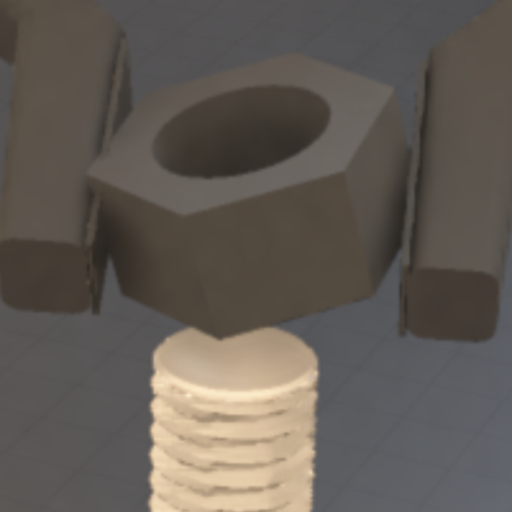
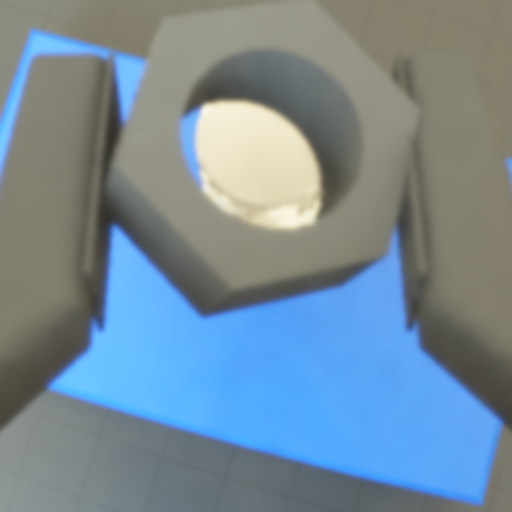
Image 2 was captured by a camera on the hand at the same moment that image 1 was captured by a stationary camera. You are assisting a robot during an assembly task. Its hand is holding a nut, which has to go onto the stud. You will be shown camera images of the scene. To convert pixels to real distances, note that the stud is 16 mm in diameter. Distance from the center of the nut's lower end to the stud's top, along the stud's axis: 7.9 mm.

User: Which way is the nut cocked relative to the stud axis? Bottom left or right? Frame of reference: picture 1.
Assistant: right
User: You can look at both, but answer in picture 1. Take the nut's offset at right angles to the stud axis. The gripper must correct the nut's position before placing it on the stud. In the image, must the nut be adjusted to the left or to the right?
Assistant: To the left
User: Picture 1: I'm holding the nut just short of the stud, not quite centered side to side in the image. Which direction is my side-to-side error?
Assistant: Rightward.
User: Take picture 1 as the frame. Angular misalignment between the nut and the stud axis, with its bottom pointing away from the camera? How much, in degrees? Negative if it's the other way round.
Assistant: 6
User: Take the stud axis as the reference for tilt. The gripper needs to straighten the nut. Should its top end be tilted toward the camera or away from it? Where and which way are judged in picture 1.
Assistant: away
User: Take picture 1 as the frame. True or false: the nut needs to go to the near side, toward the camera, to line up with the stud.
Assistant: True
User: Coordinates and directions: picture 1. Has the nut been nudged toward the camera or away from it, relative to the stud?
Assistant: Away from it
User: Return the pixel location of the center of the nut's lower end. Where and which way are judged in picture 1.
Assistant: (273, 254)
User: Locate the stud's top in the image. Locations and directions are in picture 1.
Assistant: (235, 356)
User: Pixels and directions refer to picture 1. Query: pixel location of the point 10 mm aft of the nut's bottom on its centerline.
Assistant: (249, 164)
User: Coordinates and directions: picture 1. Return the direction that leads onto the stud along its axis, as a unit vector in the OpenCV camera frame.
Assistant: [-0.06, 0.90, 0.43]
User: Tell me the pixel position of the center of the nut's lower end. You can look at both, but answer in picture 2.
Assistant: (239, 181)
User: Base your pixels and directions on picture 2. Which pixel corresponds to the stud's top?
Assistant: (266, 139)
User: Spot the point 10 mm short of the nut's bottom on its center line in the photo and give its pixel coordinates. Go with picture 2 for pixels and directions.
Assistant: (264, 148)
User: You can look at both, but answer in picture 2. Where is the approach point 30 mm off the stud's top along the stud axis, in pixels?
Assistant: (269, 57)
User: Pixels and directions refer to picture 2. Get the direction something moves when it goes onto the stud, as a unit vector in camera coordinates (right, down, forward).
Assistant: [-0.04, 0.27, 0.96]
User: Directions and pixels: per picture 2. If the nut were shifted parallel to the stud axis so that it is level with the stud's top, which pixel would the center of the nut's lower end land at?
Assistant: (240, 194)
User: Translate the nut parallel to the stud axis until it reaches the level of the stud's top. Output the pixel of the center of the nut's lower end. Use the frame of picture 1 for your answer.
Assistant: (270, 329)
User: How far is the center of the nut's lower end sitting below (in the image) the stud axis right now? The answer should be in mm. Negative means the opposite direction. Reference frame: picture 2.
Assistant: 6.2
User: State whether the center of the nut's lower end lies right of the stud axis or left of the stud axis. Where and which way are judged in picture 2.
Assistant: left
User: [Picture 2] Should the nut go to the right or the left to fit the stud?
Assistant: It should go to the right.
